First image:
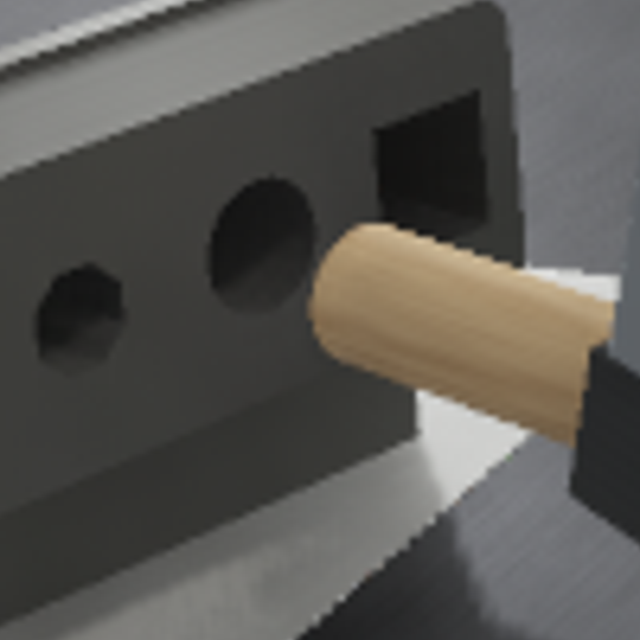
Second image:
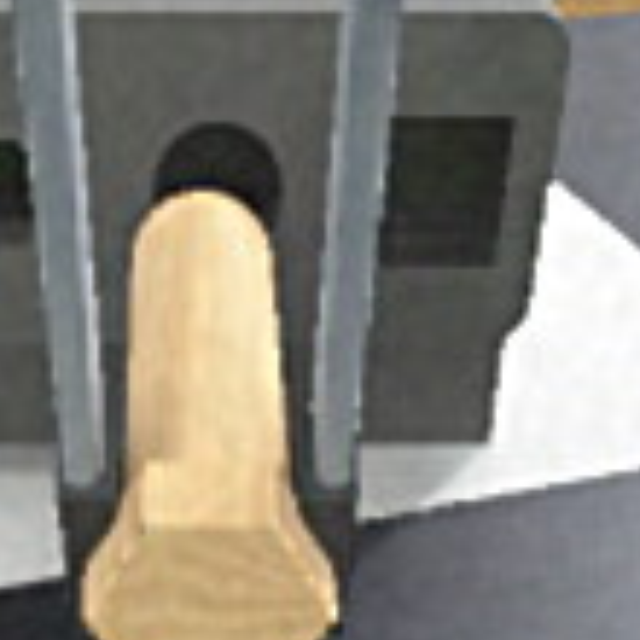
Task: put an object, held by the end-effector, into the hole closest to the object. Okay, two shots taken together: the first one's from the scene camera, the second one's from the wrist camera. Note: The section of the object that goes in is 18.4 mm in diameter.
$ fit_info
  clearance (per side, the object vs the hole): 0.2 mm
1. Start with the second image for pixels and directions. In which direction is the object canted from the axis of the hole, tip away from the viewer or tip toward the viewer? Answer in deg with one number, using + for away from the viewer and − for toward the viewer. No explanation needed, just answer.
-2
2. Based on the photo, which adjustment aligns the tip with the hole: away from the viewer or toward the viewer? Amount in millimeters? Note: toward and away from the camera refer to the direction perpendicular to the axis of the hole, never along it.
0 mm
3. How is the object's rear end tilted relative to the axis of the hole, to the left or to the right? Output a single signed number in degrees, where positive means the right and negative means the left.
1
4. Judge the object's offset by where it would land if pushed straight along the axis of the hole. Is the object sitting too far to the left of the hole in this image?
Yes
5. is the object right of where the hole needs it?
no
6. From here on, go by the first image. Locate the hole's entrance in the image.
(262, 247)
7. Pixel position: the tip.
(364, 292)
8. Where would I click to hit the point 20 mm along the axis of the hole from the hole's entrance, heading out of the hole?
(363, 279)
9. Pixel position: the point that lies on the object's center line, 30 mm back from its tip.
(530, 352)
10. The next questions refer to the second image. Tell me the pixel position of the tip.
(201, 265)
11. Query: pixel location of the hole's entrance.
(217, 194)
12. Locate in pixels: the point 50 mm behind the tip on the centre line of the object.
(206, 469)
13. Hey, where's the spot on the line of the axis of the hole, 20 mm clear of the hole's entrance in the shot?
(218, 253)
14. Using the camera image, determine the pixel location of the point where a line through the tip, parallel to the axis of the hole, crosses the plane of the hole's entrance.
(201, 197)
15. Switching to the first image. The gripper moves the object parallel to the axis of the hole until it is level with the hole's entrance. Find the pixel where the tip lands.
(249, 255)
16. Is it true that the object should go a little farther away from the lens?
Yes
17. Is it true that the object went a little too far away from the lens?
No
